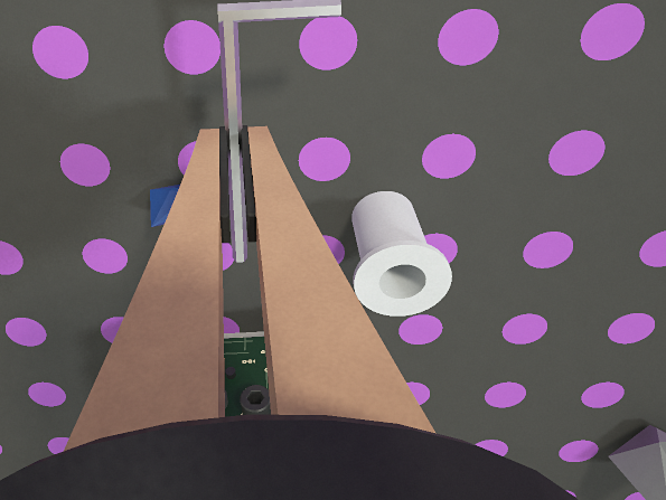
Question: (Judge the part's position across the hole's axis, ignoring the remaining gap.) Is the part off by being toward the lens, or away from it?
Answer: Away from the lens, 15.2 mm.

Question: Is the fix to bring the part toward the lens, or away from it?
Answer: Toward the lens, 15.2 mm.

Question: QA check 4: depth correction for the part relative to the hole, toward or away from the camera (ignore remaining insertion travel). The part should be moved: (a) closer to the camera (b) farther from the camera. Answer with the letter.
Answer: a

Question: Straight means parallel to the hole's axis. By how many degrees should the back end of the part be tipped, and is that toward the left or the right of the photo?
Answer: 4°, toward the left.

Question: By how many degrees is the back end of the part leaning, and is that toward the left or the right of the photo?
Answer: 4°, toward the right.

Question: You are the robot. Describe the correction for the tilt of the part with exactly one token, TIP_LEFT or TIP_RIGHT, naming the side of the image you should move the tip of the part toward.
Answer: TIP_RIGHT
